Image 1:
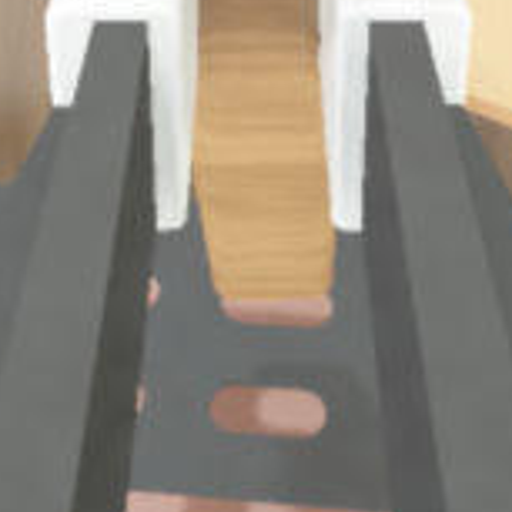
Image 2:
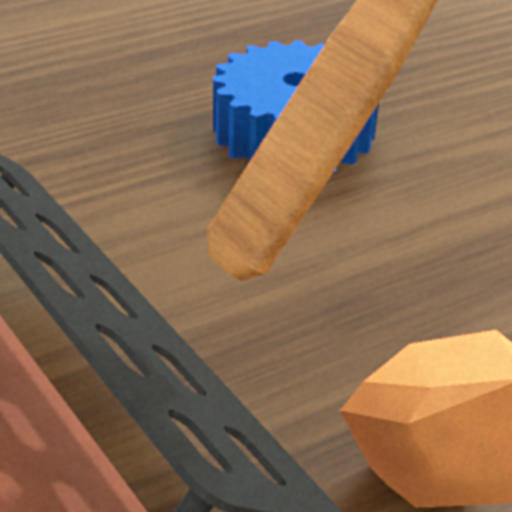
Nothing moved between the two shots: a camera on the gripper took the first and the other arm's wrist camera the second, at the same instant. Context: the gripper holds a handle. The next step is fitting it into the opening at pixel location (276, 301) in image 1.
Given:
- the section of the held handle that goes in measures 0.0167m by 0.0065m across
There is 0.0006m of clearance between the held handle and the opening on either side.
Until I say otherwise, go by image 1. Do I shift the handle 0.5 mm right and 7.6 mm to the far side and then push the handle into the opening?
No. Tilt the handle's tail end 4 deg to the far side, pivoting on its leading end. Twist it 5 deg clockwise, as seen from its tail end. Then make that move, and slide it straight in.
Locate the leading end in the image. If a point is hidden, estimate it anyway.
[273, 286]
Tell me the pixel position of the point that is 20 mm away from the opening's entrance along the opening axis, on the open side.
[276, 250]
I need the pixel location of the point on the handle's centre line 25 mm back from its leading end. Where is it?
[269, 224]
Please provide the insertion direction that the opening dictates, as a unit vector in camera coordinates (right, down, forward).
[0.01, 0.56, 0.83]
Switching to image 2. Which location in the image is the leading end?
[225, 267]
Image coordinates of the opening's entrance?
[178, 369]
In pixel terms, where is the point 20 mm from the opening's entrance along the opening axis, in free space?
[234, 294]
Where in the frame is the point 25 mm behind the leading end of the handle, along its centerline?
[293, 162]
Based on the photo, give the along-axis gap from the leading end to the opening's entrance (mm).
24.5
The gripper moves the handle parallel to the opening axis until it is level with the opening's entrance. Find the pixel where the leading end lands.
[155, 361]
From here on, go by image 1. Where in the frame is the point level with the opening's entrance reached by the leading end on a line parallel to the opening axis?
[273, 347]
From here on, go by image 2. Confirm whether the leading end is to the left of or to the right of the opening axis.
Left
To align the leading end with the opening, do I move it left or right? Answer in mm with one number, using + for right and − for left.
4.8
